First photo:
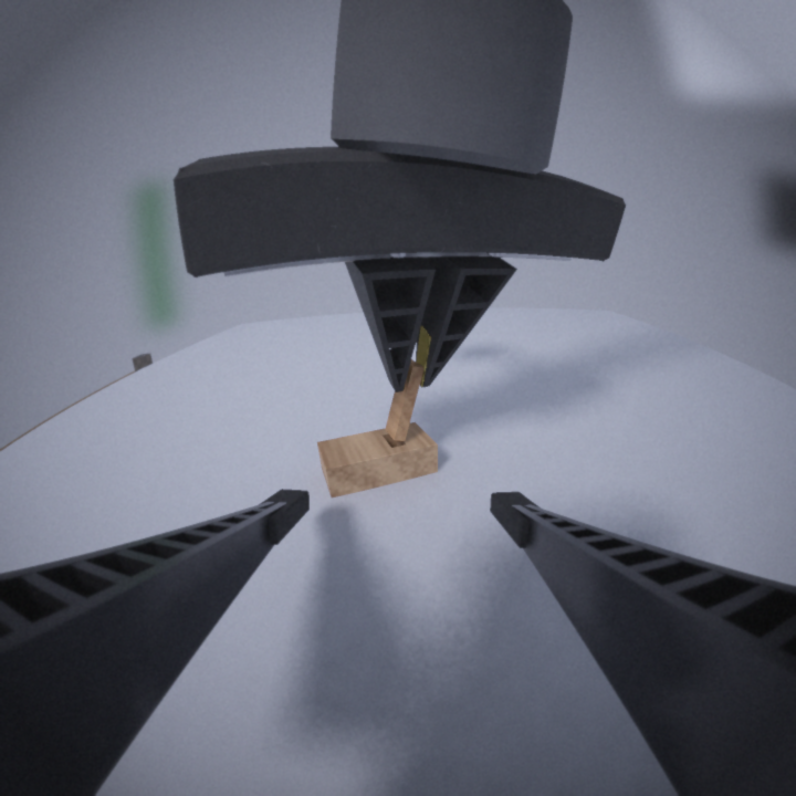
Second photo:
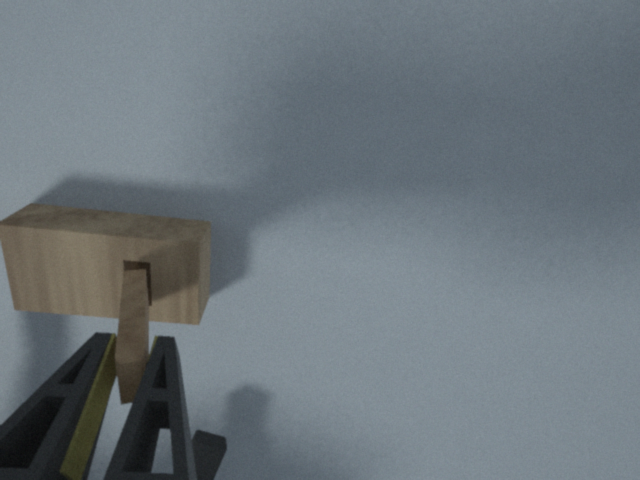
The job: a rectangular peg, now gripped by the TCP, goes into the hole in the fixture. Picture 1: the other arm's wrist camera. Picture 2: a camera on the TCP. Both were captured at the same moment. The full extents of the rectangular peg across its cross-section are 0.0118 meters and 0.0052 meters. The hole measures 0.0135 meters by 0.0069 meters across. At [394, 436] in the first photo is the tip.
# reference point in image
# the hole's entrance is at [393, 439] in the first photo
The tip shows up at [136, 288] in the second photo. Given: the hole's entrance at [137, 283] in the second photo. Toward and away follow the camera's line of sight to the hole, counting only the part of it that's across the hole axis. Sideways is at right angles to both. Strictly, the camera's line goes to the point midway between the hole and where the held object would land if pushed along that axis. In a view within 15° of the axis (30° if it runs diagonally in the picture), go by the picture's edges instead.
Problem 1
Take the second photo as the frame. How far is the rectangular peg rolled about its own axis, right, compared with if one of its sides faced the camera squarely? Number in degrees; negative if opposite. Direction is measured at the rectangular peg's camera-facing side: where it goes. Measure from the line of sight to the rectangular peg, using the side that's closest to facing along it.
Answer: -6

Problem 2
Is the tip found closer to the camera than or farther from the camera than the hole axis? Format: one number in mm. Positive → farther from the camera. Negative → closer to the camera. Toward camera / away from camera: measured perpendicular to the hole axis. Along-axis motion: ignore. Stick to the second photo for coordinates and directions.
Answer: 0.1

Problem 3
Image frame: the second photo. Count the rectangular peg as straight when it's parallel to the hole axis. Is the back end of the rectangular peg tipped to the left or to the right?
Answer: right
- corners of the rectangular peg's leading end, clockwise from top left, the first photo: [386, 431], [394, 432], [402, 441], [394, 441]
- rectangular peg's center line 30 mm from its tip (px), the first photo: [410, 372]
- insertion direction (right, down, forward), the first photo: [0.06, 0.93, 0.38]
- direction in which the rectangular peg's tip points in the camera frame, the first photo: [-0.23, 0.93, 0.27]
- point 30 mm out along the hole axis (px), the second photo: [85, 359]
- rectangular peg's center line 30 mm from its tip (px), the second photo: [133, 365]
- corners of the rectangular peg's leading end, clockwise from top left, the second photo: [127, 271], [142, 270], [145, 303], [130, 305]
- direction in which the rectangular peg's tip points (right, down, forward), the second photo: [-0.33, -0.43, 0.84]
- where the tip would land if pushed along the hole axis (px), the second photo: [138, 284]
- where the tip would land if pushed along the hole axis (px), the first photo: [394, 440]

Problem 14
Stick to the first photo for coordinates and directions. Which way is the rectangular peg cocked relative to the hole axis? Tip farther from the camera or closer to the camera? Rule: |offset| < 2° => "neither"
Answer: closer
